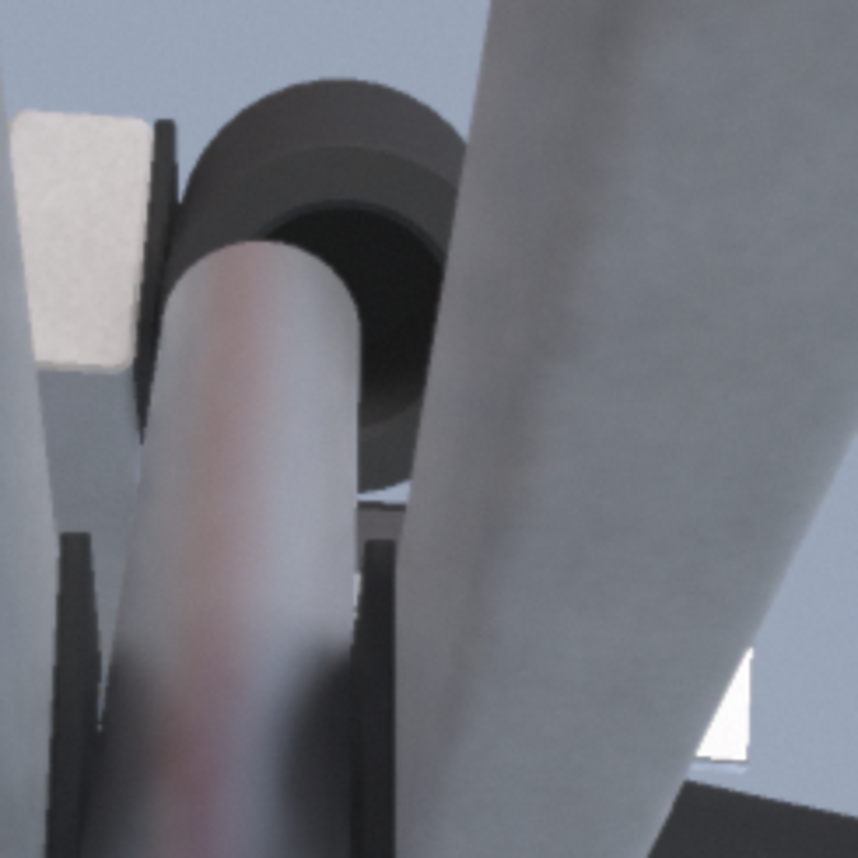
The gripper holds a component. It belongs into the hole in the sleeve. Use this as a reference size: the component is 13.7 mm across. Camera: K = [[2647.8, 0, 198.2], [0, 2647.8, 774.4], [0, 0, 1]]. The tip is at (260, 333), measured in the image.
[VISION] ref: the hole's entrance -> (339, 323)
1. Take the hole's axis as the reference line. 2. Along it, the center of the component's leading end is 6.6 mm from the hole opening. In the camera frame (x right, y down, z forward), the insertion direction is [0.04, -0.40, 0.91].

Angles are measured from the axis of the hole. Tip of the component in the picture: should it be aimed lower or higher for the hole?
lower

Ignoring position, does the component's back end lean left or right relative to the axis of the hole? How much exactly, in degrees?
Left, 1°

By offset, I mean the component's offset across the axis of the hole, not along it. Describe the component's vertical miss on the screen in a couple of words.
Too far up

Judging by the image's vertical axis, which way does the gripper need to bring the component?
Down

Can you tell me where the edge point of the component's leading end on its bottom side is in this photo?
(260, 421)

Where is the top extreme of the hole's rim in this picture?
(342, 210)

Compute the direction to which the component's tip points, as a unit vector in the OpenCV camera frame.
[0.06, -0.57, 0.82]

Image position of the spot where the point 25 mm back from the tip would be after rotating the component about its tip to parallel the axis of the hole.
(254, 436)

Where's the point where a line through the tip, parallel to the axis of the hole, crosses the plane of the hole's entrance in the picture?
(262, 310)
